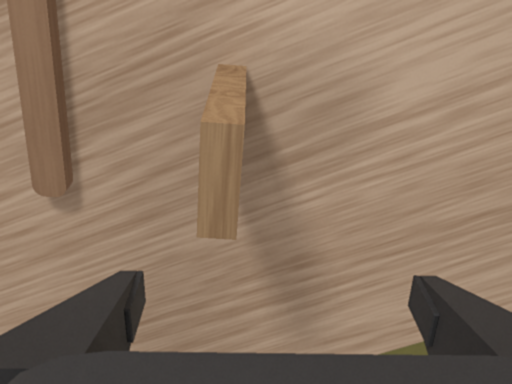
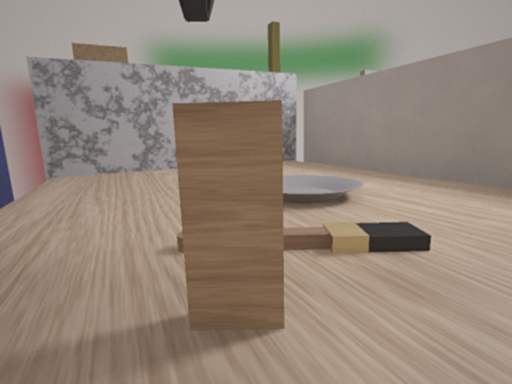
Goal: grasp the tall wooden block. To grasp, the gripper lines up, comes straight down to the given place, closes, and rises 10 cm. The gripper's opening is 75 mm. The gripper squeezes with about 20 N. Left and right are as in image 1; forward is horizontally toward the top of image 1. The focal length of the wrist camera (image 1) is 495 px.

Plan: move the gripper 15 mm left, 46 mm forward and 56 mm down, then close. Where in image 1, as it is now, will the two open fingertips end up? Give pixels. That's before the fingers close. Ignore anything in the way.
(120, 79) and (337, 84)

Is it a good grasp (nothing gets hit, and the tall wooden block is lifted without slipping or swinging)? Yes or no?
No

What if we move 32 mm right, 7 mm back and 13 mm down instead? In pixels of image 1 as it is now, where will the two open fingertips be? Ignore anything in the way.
(256, 277) and (494, 281)

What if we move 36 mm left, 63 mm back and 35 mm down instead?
(84, 366) and (273, 368)
